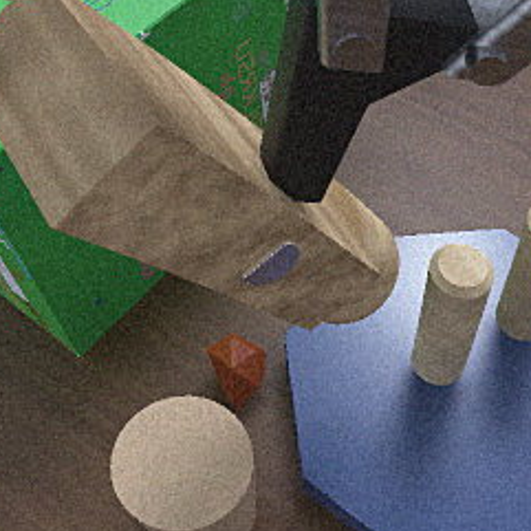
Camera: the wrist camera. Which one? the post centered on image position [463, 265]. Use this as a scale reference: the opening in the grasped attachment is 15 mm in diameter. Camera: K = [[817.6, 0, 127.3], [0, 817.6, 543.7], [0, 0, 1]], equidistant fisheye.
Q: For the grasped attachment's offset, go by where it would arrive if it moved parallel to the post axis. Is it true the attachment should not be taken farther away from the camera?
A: No
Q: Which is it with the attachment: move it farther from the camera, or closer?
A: Move it farther from the camera, 9.0 mm.
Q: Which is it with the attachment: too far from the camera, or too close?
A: Too close to the camera, 9.0 mm.
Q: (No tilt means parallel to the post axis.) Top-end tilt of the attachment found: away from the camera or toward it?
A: The top end is tilted 22° toward the camera.
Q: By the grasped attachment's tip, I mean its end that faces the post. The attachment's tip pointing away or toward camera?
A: away
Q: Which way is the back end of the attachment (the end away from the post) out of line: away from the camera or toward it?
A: Toward it
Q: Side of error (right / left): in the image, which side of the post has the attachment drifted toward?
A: Left
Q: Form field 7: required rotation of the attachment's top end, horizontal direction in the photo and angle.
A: Right, 19°
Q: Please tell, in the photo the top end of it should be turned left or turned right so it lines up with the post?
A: right
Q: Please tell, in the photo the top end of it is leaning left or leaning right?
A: left
